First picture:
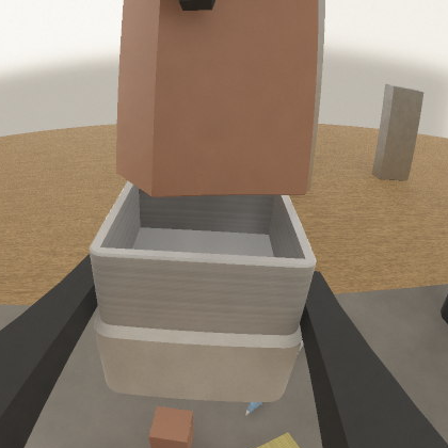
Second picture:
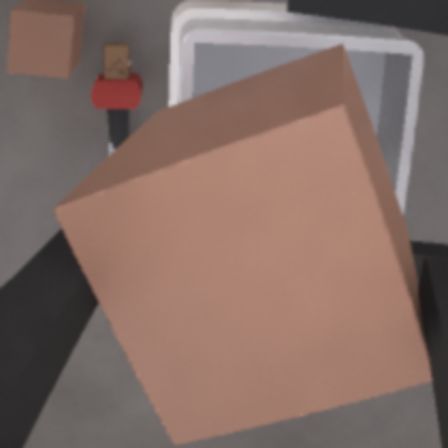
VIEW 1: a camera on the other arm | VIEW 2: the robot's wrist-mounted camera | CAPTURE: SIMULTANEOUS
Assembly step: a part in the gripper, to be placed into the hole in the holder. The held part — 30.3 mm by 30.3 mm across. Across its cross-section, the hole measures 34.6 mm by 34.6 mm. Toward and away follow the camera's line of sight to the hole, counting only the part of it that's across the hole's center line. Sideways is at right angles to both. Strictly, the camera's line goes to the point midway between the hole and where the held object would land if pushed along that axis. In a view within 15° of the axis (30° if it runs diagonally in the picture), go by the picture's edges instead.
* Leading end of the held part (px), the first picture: (202, 181)
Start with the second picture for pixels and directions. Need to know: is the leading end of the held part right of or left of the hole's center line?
Left
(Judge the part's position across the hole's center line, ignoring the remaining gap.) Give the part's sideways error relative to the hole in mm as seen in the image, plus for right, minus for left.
-3 mm
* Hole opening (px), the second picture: (298, 153)
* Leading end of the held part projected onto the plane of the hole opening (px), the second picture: (279, 158)
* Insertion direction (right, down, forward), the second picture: [-0.11, -0.39, 0.91]
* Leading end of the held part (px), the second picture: (283, 167)
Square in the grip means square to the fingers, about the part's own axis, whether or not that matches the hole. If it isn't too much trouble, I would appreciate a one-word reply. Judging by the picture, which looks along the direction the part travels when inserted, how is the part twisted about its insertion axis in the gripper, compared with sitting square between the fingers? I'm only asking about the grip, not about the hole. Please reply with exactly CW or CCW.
CCW
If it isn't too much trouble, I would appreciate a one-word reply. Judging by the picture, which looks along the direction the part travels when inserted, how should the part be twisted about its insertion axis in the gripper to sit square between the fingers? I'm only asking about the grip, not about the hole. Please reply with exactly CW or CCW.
CW
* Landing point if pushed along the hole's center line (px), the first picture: (201, 201)
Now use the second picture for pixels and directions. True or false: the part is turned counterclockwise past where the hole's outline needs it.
True
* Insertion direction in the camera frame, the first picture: [-0.03, 0.84, 0.54]
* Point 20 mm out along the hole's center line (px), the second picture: (322, 197)
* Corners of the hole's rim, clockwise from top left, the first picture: (138, 175), (276, 183), (305, 259), (100, 247)
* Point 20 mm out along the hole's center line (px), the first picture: (210, 111)
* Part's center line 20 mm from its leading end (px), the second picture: (271, 213)
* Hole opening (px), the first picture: (205, 207)
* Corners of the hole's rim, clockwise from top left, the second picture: (194, 42), (412, 54), (387, 252), (187, 250)
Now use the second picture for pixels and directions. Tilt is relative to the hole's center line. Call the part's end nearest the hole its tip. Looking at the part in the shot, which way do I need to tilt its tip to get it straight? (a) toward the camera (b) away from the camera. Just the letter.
a
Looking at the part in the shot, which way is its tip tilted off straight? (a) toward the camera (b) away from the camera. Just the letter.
b
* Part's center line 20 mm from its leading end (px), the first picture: (207, 85)
